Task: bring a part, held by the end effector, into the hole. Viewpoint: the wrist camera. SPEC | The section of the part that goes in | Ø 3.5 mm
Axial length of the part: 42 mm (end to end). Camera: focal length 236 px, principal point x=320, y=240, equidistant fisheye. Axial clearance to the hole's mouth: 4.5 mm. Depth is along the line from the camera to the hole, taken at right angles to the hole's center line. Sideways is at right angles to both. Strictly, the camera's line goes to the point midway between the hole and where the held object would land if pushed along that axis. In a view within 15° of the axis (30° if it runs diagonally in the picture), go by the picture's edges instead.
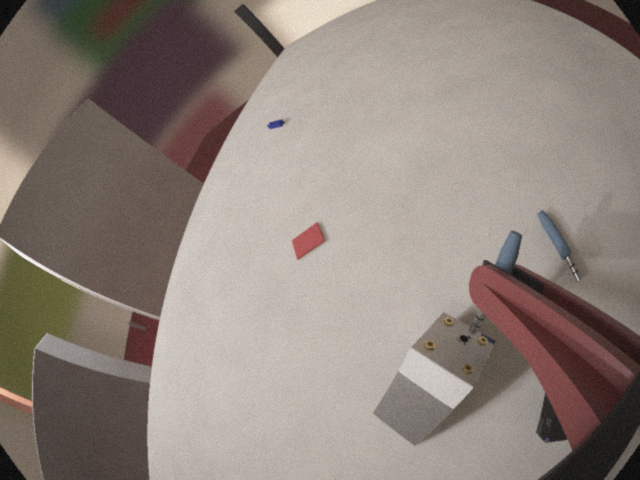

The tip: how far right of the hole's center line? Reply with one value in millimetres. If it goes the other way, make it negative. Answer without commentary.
1.5

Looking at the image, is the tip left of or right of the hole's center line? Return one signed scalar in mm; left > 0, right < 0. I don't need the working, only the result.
-1.5

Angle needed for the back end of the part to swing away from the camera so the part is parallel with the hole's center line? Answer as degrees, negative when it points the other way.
-2

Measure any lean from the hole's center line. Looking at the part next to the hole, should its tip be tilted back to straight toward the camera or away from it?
Its tip should be tilted back away from the camera.

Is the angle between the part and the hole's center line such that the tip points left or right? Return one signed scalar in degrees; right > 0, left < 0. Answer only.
-1

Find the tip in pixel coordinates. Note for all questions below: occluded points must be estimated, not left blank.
x=471, y=332

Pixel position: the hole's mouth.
x=464, y=338

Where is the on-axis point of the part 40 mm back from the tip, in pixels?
x=514, y=238

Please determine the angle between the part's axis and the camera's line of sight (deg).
54°

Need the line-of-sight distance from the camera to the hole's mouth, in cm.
10.3 cm

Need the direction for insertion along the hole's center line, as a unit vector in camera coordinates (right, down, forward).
[-0.04, 0.90, 0.43]

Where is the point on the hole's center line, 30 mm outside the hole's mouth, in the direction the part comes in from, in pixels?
x=494, y=276

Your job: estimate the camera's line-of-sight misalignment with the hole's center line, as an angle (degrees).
50°

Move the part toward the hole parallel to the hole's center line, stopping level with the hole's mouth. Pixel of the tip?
x=467, y=340

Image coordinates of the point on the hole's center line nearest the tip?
x=468, y=331

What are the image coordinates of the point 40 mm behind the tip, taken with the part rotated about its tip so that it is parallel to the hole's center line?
x=513, y=238
